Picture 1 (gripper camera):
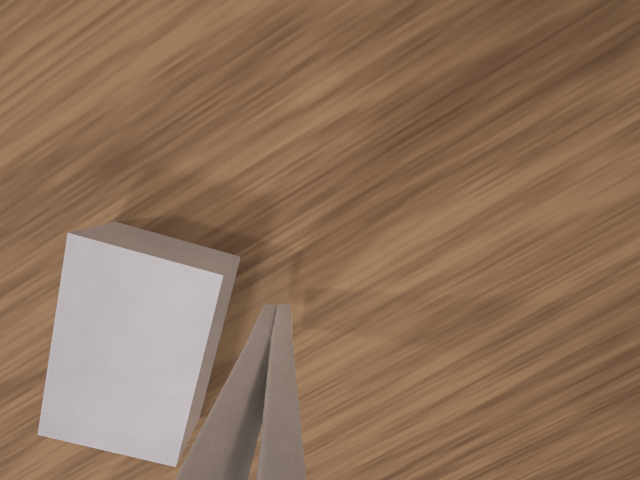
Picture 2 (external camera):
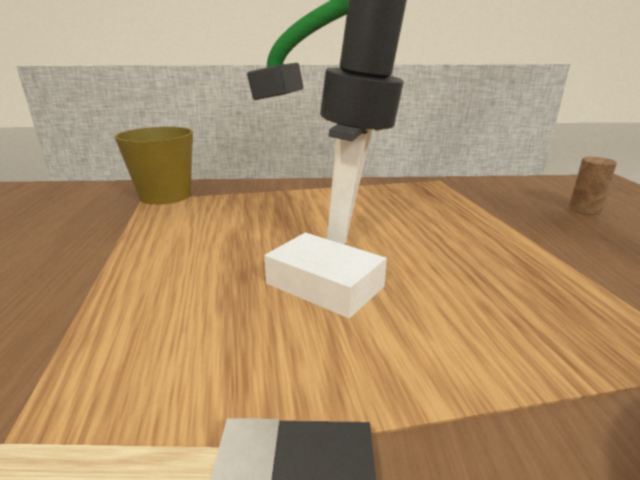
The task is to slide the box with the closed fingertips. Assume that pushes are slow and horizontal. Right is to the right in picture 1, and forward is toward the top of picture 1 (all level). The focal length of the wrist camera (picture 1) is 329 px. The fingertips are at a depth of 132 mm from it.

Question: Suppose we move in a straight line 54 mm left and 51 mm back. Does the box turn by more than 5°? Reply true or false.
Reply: true

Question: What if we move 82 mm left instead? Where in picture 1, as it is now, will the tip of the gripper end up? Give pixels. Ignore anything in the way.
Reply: (71, 324)
